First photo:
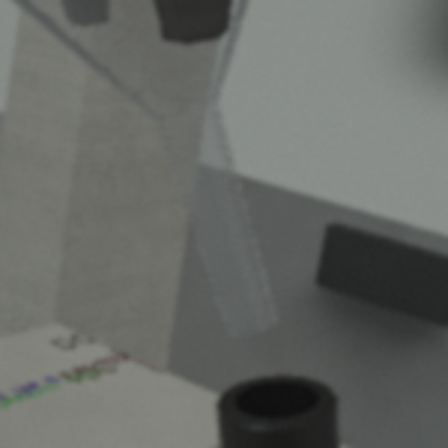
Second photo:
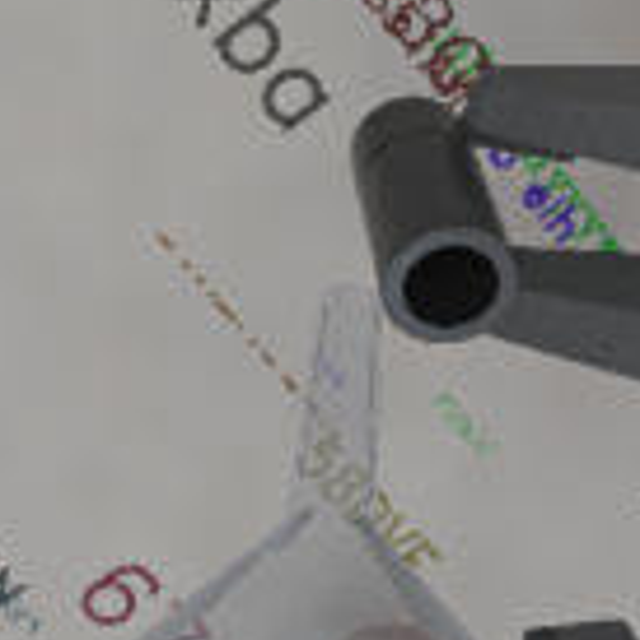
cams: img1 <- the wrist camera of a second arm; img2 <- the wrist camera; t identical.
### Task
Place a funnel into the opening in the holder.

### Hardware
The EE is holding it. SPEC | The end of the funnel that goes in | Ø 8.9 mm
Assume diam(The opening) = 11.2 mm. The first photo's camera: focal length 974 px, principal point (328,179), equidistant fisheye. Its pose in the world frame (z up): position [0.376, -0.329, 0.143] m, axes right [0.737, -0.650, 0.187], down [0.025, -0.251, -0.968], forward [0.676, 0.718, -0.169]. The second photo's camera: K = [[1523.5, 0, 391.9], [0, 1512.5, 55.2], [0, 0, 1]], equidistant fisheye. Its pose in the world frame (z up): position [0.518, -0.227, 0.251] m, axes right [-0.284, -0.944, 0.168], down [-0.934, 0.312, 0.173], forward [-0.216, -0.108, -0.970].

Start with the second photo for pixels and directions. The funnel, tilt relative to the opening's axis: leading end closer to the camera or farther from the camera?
closer
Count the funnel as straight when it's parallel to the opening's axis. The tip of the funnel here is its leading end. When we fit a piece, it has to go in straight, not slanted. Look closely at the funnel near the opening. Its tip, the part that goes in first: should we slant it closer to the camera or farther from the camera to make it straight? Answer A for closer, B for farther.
B
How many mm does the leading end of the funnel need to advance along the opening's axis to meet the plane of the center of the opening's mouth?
5.8 mm
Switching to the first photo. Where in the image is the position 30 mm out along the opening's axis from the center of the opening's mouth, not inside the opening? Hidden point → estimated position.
(263,174)
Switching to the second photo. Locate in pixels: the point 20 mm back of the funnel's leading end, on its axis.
(337,446)
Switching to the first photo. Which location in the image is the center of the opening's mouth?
(276,399)
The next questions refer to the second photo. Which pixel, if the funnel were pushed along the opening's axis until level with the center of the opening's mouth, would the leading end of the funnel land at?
(344,279)
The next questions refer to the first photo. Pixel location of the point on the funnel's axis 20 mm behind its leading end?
(210,190)
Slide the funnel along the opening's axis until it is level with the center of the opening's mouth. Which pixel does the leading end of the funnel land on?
(255,364)
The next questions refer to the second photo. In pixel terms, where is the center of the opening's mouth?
(451,287)
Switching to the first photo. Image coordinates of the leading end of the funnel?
(253,326)
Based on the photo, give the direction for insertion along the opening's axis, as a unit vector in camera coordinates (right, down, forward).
[0.04, 0.97, 0.23]
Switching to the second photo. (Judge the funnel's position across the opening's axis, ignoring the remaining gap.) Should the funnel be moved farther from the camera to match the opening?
Yes
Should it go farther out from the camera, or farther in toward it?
Farther out from the camera, 4.3 mm.
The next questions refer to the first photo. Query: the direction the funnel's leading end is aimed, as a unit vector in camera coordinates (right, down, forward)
[0.27, 0.95, 0.16]
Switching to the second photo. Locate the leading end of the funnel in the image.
(350,307)
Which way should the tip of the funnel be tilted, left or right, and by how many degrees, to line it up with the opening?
Left, 11 degrees
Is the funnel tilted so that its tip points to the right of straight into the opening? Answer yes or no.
yes
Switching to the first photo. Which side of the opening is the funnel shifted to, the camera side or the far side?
The far side, 11.8 mm.
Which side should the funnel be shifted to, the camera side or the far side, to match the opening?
The camera side, 11.8 mm.
